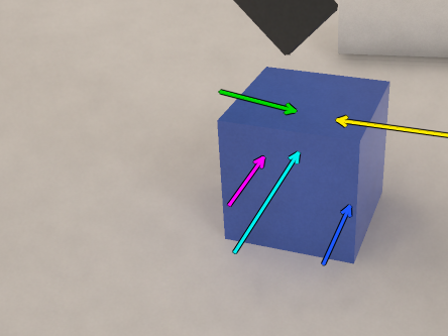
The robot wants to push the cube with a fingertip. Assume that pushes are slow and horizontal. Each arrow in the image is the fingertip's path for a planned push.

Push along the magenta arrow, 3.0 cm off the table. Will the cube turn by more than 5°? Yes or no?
Yes
